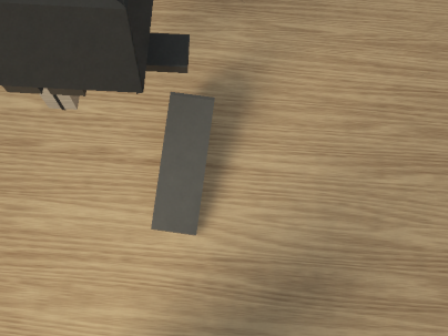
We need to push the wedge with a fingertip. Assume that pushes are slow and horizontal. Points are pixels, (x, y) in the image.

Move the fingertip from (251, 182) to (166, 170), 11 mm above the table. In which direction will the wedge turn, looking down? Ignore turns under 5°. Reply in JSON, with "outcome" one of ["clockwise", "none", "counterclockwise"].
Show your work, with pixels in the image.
In the image, it goes mostly left.
The center of mass is at (185, 149).
The push's line passes below the center of mass.
Pushing left, below the center of mass, turns it clockwise.
Answer: {"outcome": "clockwise"}
